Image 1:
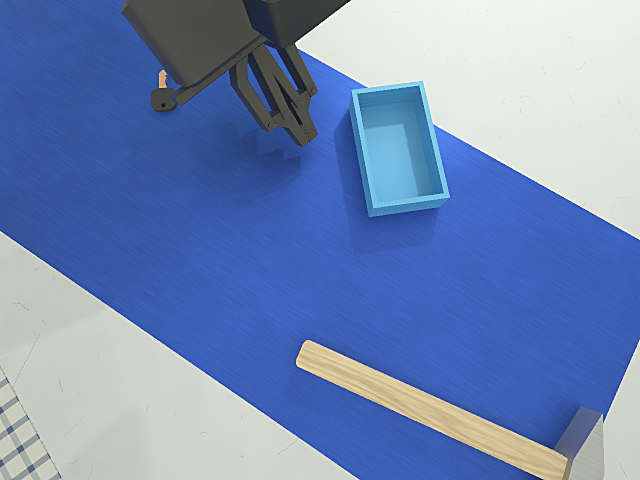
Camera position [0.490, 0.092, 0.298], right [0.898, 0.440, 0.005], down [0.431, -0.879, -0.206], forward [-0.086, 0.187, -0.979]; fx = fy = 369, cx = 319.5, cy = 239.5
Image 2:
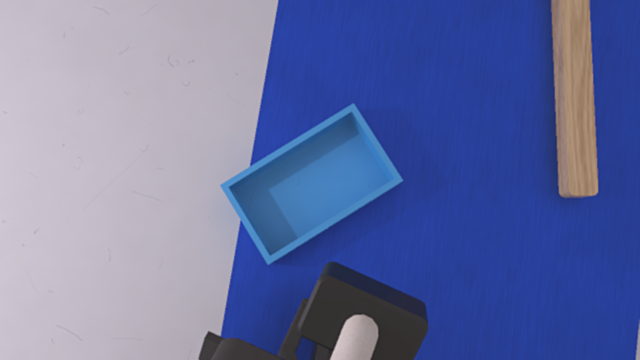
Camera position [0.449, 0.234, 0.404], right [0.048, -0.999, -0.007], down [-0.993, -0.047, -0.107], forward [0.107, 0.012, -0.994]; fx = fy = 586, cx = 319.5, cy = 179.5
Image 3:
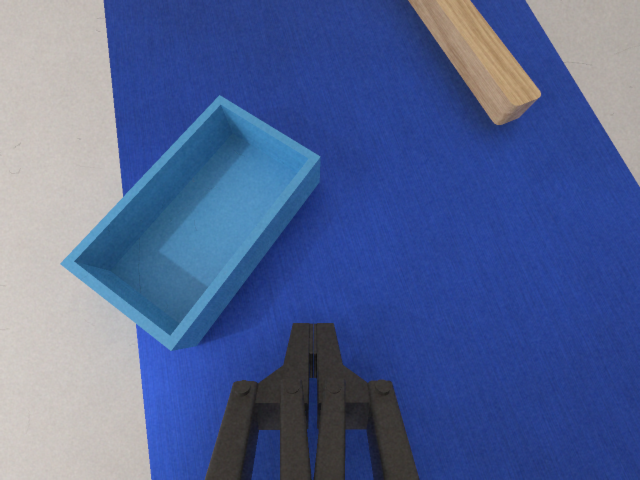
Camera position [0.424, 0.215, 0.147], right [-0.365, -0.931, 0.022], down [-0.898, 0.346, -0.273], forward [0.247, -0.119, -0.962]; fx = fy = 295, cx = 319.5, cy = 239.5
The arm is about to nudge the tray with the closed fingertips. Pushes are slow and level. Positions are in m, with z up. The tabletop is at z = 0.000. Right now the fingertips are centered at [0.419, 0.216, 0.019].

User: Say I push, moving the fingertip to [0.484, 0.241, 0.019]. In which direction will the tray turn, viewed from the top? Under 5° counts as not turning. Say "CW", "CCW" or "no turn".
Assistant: no turn

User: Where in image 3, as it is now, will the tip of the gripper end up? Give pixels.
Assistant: [213, 217]

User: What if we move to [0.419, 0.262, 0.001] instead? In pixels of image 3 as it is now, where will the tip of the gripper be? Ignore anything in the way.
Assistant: [218, 372]

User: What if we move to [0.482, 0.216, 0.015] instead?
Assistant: [266, 208]

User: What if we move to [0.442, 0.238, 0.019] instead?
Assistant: [246, 303]

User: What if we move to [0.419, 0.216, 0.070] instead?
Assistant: [313, 343]
